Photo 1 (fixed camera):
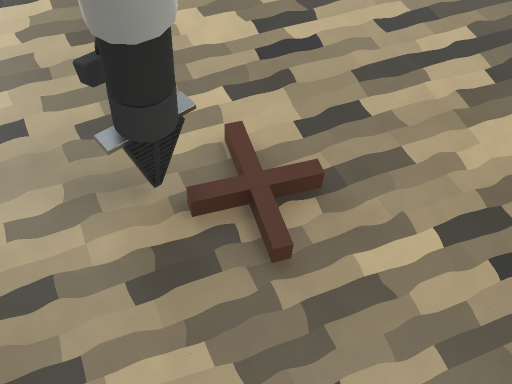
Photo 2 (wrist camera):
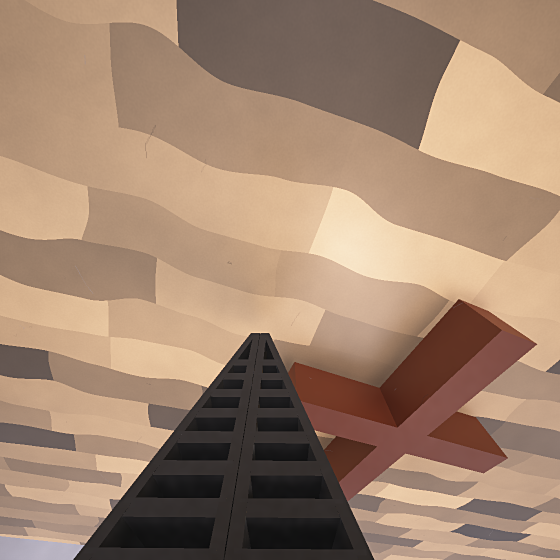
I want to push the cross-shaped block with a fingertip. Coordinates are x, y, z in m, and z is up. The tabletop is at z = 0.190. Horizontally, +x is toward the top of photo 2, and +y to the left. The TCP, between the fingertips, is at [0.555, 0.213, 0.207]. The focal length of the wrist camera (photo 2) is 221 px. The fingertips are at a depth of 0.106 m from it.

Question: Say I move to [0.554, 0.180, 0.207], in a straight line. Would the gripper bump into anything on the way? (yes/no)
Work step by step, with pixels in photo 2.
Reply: Path of the gripper's tip: [260, 343] to [330, 346]
Height above the table: 0.017 m to 0.017 m
Nothing is in the way.
Answer: no

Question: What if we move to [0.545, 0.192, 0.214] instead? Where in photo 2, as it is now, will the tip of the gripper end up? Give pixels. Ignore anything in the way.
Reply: [304, 371]
